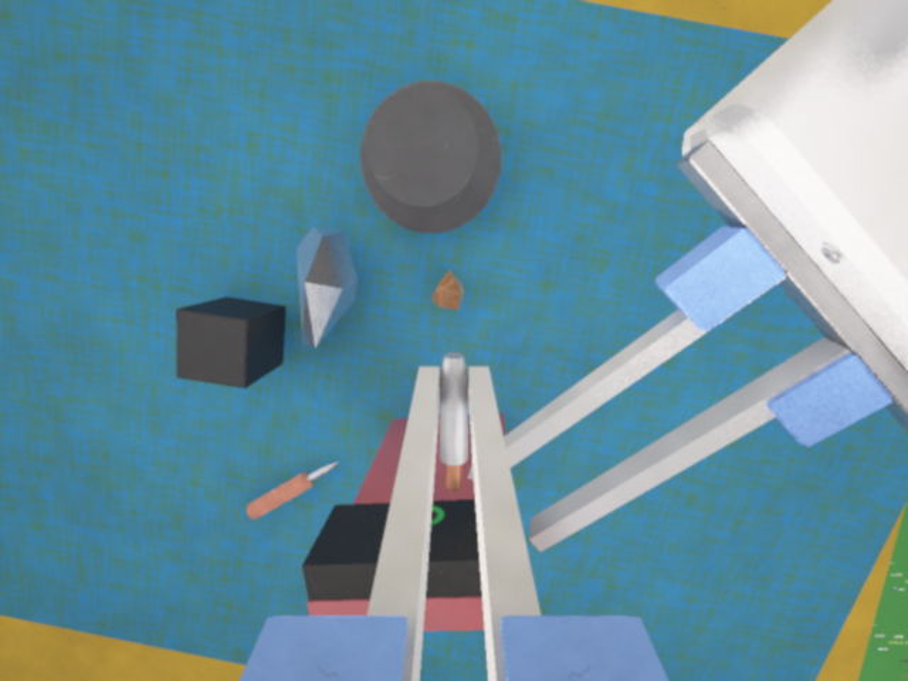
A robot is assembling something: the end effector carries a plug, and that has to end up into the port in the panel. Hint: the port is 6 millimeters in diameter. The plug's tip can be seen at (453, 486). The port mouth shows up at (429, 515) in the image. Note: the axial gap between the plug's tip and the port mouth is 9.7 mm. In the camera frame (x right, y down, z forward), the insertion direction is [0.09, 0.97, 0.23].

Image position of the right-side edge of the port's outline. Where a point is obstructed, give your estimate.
(437, 514)
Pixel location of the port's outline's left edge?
(420, 516)
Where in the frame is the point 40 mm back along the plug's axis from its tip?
(453, 374)
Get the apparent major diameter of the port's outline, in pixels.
18 px
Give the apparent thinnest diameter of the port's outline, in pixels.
11 px
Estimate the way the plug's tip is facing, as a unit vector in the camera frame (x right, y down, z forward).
[0.00, 0.95, 0.30]
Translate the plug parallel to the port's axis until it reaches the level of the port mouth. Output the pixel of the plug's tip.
(456, 512)
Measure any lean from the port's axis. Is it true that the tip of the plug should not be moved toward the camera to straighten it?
No
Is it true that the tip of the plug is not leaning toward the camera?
Yes
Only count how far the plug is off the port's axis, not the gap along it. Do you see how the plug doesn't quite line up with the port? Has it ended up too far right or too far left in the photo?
It's ended up too far right.
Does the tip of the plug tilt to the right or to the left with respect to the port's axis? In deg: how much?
Left, 4.6 deg
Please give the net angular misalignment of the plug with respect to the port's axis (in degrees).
6.5 deg
